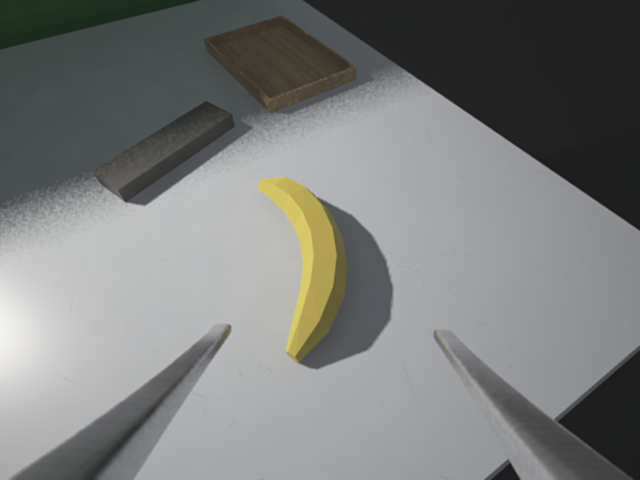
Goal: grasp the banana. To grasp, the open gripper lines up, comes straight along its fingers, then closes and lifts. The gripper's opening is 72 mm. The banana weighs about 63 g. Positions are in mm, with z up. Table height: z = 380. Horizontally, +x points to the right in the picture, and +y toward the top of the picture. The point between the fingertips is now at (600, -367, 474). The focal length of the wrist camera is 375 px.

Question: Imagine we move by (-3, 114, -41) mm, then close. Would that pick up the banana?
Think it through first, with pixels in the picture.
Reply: Open fingertips: (265, 186) and (380, 187)
Their height above the table: 53 mm
Way in: clear.
Between the pads: nothing. They close 37 mm to the side of it.
Answer: No.
